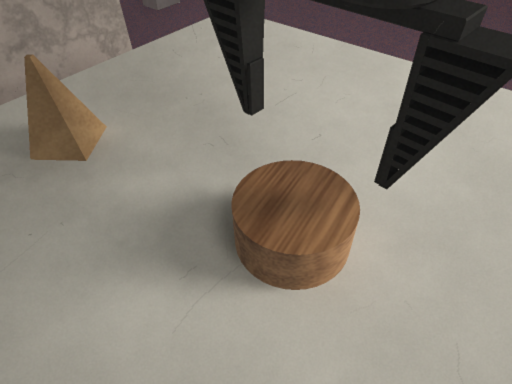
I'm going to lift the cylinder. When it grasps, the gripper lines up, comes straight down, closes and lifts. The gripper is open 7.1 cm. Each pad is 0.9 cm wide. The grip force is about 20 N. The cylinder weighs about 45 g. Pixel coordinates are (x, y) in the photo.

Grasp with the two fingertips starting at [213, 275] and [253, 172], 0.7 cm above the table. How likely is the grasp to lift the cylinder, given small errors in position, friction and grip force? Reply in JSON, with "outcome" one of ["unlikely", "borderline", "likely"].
{"outcome": "unlikely"}
